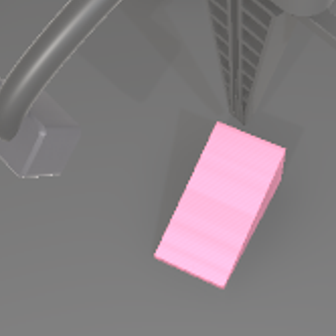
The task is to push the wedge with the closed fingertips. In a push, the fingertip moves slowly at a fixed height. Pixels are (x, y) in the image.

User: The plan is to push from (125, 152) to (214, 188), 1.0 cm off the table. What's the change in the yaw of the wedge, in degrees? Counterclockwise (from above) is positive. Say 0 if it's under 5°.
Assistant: 0
